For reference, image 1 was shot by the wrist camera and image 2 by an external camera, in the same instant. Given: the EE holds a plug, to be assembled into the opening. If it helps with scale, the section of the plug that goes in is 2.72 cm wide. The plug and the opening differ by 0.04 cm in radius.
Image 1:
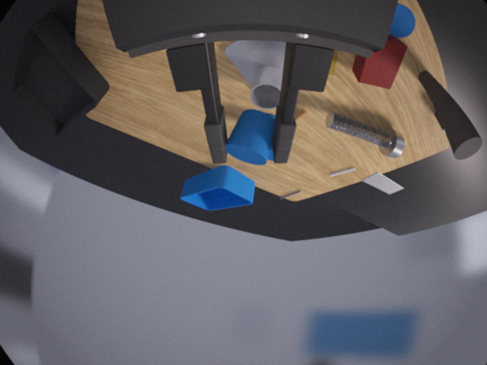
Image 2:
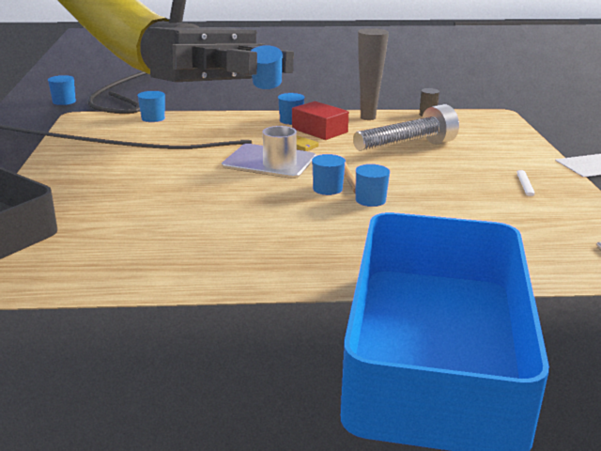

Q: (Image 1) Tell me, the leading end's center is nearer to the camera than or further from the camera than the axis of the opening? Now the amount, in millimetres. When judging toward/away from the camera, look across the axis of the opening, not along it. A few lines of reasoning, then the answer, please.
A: Image 1: leading end at [258, 120], opening at [267, 97]
Image 2: leading end at [267, 81], opening at [279, 131]
Let g be the gap along the axis, d the offset away from image 1's camera, and s the offset to the right in image 1
s ≈ -4.2 mm
In image 1 it looks 17.0 mm out along the axis: 0.62 g + 0.79 d + 0.02 s = 17.0
In image 2 it looks 44.7 mm out along the axis: 0.94 g - 0.27 d + 0.2 s = 44.7
Solving: g = 44.6 mm, d = -13.4 mm
Final answer: Nearer, 13.4 mm
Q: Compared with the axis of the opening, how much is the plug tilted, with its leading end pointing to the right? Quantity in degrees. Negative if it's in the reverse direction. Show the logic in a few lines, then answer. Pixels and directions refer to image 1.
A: Leading end at [258, 120]
20 mm back along its center line: [248, 145]
If it were straight, that would be at [255, 143]
The difference has a component of 6.8 px to the left
At about 1.57 px/mm, that's 6.8 / 1.57 = 4.3 mm
Its rear end leans asin(4.3 / 20) = 12° that way, so its leading end points to the right
Final answer: 12
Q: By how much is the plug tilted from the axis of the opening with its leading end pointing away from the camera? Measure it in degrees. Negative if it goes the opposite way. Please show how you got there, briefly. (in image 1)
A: If it were straight, the plug would be seen about 46° from end-on
It's seen about 60° from end-on
Its rear end leans 60 - 46 = 14° further from the camera, so its leading end points nearer to the camera
Final answer: -14
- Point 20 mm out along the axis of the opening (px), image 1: [265, 111]
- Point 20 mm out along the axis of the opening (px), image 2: [279, 110]
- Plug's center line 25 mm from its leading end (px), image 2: [265, 56]
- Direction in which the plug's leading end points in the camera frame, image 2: [0.02, 0.70, 0.71]
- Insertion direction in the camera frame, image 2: [-0.01, 0.89, 0.46]
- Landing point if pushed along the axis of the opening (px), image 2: [267, 128]
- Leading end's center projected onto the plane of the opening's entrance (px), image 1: [263, 84]
